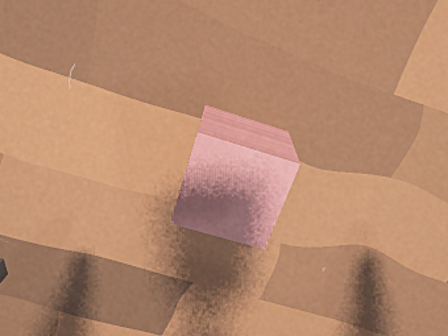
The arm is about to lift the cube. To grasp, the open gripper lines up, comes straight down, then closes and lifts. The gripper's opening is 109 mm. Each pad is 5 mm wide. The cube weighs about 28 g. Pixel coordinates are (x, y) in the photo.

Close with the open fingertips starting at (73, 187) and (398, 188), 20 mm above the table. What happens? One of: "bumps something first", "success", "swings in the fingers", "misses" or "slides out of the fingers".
success
